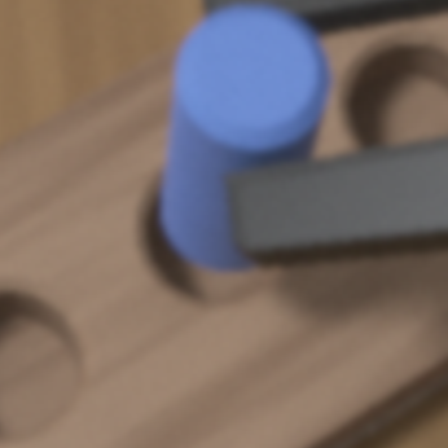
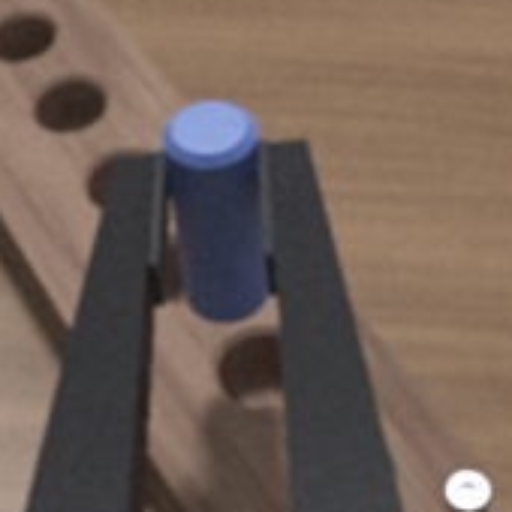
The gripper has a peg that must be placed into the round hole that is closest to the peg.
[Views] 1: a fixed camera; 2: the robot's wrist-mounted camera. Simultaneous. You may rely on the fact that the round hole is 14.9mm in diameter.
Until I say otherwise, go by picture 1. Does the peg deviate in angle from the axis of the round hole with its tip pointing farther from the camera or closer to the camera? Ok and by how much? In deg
1° closer
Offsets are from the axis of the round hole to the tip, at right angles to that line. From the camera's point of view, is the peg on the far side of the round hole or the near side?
The near side
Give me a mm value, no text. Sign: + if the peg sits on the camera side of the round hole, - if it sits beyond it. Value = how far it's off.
3.9
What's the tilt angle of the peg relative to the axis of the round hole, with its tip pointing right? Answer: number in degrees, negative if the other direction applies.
3
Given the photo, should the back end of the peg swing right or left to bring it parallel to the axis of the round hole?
Right
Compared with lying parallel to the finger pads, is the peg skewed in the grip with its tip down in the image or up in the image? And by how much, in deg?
2° down
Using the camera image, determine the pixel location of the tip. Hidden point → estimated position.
(229, 212)
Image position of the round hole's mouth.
(219, 229)
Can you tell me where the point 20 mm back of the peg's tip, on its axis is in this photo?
(243, 137)
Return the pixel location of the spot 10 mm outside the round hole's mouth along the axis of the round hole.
(228, 198)
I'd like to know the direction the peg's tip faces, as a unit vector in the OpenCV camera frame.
[-0.09, 0.37, 0.92]
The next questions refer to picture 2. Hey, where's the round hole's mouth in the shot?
(261, 366)
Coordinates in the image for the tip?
(227, 297)
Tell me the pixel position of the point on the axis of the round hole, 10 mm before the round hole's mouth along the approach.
(256, 330)
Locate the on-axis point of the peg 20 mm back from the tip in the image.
(217, 207)
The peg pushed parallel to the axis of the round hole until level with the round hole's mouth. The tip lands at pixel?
(238, 362)
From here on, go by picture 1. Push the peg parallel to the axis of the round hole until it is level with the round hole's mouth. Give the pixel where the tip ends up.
(212, 266)
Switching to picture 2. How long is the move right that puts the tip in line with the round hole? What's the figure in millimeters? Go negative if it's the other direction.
3.7
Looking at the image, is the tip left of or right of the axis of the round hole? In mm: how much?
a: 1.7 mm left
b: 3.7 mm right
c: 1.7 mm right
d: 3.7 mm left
d
